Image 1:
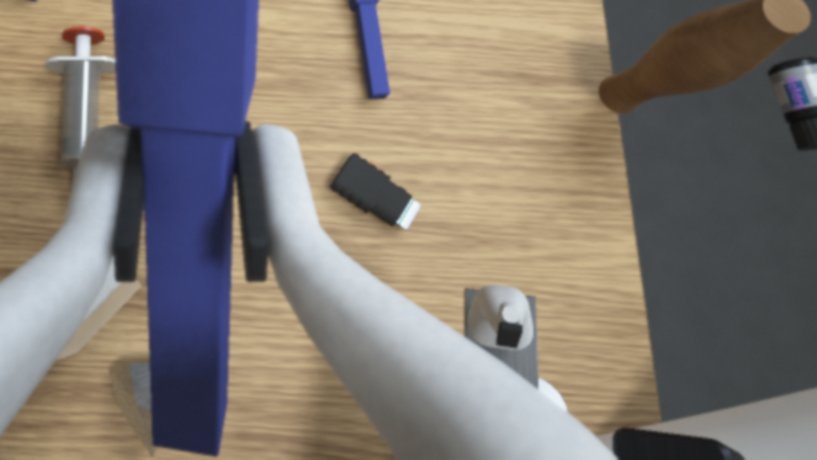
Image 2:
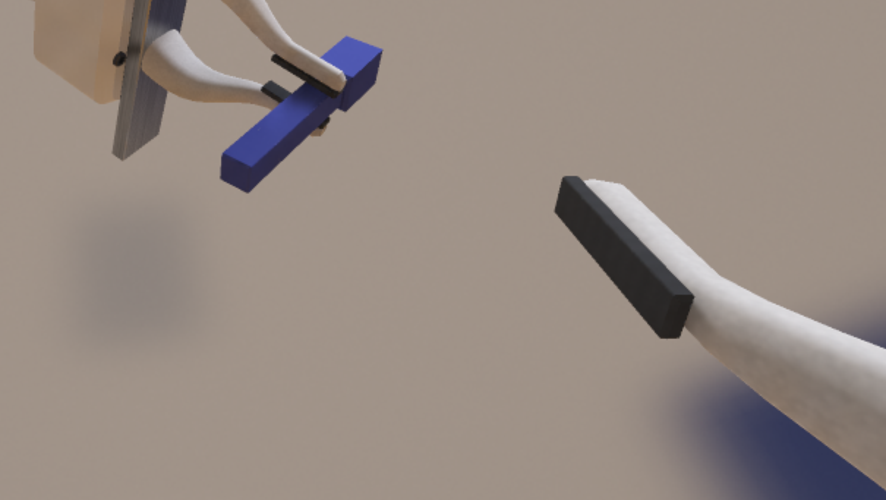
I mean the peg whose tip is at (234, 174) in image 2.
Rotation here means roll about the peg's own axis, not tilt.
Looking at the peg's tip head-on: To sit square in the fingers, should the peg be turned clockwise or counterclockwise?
Clockwise
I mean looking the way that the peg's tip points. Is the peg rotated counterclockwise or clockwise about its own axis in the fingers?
Clockwise
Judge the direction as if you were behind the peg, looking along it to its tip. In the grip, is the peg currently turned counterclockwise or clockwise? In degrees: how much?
Clockwise, 11°
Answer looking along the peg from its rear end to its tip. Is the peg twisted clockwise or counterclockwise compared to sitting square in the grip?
Clockwise
